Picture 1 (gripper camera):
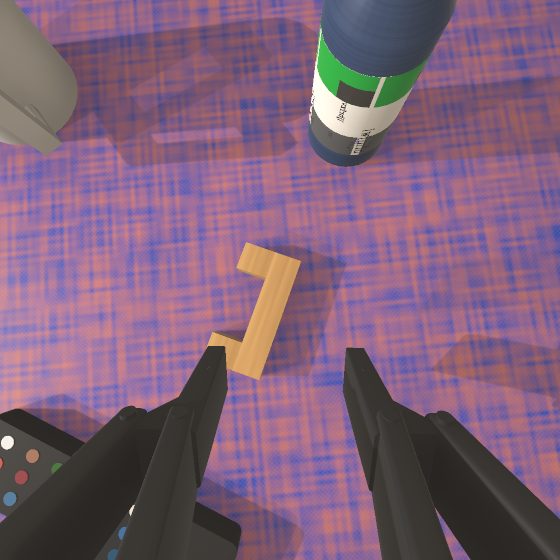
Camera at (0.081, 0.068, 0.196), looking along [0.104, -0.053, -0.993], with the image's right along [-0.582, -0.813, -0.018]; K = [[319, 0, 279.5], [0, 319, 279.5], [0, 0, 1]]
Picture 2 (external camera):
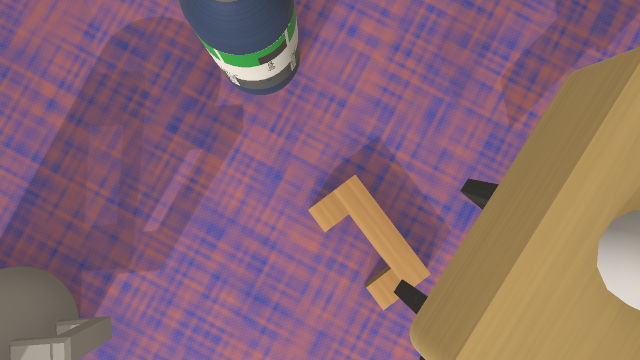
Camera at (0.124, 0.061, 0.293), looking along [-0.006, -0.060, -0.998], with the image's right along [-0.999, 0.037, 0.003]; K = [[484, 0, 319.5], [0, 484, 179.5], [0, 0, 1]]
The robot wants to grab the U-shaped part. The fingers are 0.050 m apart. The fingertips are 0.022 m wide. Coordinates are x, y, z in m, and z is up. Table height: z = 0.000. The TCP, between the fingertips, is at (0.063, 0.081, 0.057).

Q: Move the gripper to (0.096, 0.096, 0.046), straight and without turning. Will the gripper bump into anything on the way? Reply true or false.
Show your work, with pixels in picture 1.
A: Path of the gripper's tip: (285, 369) to (218, 326)
Height above the table: 0.057 m to 0.046 m
Nothing is in the way.
Answer: false

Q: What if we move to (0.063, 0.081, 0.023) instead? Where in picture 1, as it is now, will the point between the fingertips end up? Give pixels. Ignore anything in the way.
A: (285, 359)

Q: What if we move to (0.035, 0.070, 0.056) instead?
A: (344, 409)

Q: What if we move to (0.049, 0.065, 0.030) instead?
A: (327, 365)

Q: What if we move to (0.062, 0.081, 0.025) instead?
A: (287, 362)

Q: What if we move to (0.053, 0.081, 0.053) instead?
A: (299, 388)

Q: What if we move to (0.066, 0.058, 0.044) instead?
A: (320, 332)
